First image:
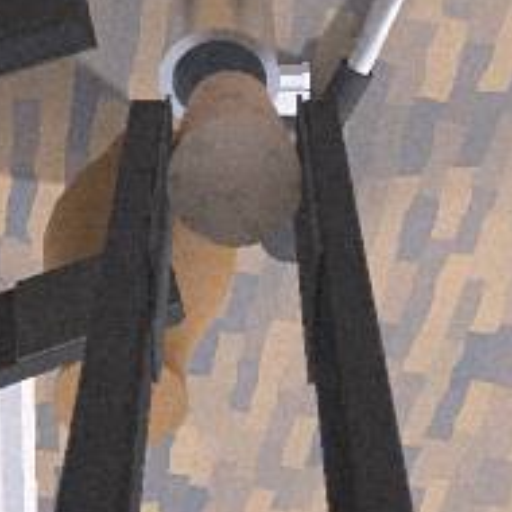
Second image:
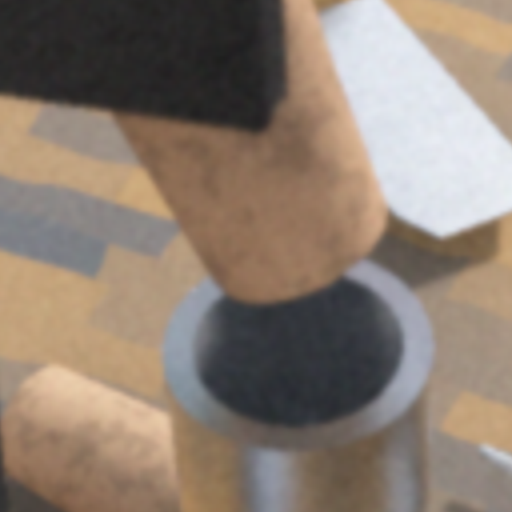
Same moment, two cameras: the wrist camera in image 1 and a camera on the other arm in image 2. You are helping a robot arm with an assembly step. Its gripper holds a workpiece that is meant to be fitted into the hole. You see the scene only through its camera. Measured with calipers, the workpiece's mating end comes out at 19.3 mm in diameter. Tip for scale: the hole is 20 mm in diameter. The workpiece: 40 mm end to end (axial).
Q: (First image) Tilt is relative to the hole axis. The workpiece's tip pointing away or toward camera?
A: away

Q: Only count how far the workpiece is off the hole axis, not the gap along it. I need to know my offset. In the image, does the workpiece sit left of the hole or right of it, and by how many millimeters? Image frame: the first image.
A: Right of it, 2.3 mm
